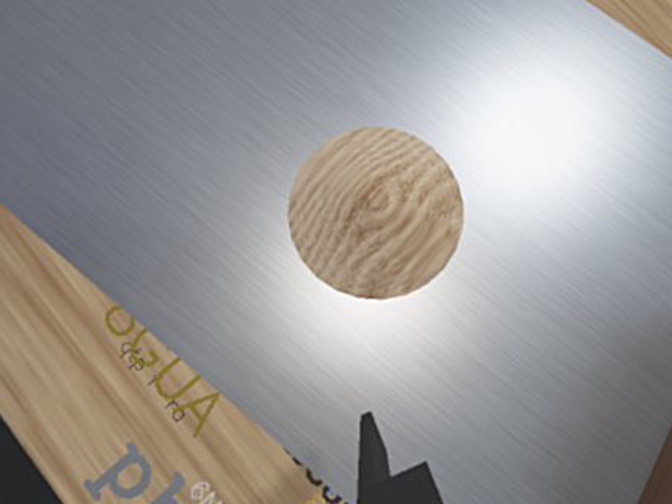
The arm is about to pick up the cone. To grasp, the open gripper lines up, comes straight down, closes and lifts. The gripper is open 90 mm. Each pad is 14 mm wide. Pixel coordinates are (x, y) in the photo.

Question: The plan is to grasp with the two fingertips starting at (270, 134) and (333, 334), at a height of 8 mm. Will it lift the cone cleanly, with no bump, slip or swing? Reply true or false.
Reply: false
